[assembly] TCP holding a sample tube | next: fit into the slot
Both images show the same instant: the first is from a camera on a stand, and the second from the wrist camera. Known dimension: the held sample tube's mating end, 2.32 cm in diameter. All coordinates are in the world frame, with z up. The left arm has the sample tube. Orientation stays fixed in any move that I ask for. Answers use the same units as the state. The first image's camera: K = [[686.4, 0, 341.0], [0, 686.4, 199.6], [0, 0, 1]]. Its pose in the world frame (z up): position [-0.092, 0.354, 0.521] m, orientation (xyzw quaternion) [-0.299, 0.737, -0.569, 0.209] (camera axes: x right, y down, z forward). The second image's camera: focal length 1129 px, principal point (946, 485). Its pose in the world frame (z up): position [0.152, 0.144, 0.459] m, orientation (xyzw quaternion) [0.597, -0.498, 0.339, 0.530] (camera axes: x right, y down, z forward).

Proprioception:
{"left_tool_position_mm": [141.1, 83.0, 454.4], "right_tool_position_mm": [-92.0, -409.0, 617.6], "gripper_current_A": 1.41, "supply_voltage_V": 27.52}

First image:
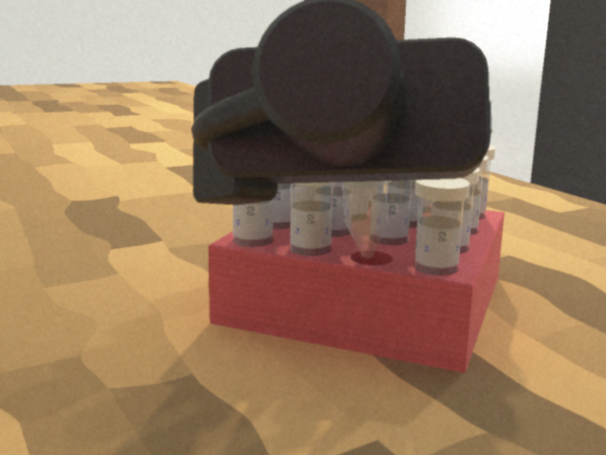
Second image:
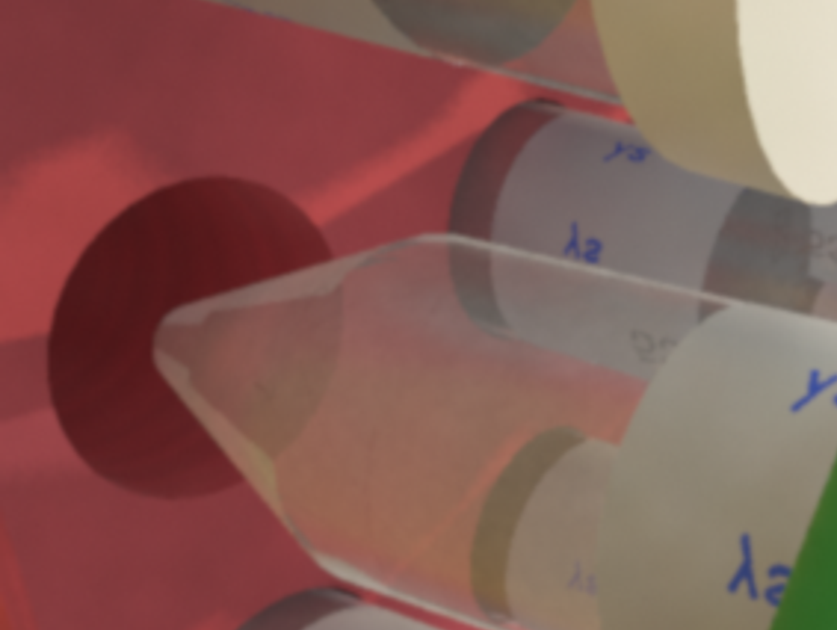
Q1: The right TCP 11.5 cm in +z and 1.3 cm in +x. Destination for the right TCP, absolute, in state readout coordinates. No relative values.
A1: [-79.0, -409.0, 732.6]
